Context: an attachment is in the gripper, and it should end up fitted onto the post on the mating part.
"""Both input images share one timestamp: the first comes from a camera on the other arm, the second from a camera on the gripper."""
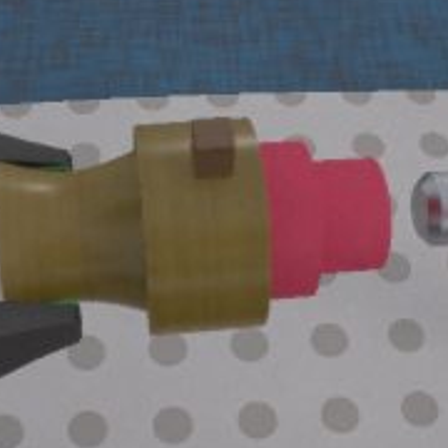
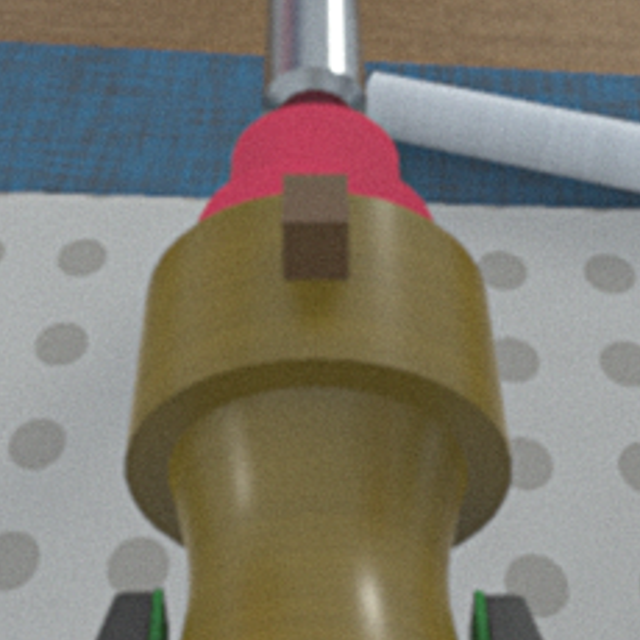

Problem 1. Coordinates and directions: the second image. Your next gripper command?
It's lined up and straight, so guide it straight on.
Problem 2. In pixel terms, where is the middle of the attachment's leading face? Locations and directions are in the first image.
(375, 213)
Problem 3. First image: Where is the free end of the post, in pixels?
(419, 210)
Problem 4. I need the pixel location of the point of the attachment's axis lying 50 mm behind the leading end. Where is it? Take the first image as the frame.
(104, 234)
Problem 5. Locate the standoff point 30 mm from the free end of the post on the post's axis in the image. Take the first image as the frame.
(261, 221)
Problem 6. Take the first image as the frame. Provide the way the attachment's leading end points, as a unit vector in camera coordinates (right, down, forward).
[0.99, -0.09, 0.08]
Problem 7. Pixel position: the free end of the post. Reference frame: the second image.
(314, 117)
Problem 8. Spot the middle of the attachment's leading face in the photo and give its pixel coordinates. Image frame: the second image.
(314, 163)
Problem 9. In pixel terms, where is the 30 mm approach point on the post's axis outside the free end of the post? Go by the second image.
(316, 300)
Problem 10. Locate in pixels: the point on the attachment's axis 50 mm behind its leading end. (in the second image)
(318, 544)
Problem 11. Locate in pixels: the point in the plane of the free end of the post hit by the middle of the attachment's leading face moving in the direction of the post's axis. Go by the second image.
(314, 117)
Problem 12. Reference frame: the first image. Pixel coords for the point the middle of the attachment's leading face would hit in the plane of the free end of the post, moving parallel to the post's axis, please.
(419, 210)
